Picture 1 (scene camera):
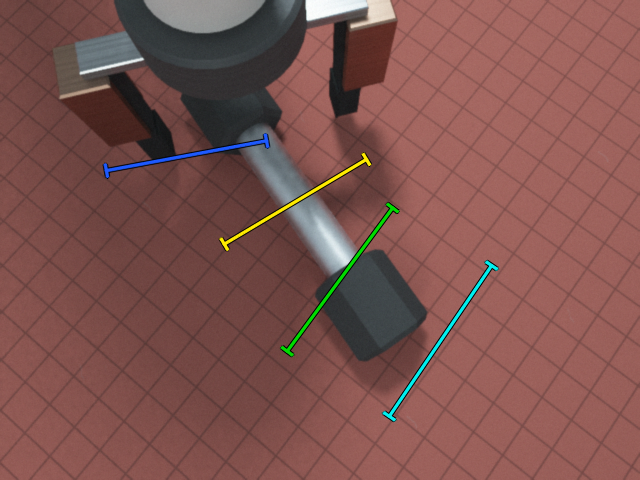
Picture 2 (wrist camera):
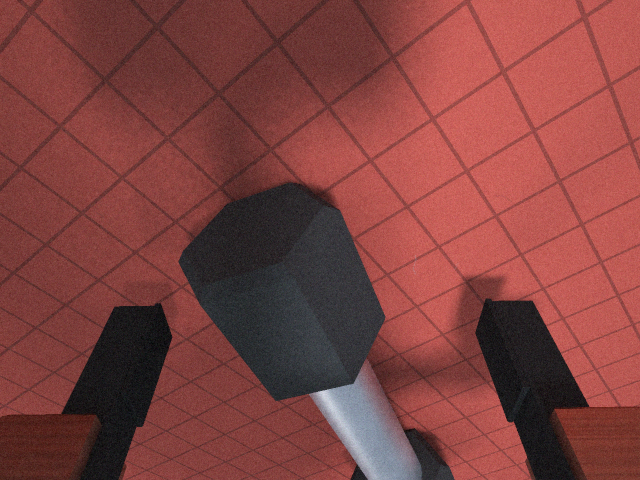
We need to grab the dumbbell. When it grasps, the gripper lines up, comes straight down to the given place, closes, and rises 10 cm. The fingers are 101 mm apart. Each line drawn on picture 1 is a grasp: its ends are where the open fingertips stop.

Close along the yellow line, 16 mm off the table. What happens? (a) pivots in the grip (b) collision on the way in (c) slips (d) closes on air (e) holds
e

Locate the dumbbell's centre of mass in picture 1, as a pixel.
(298, 200)
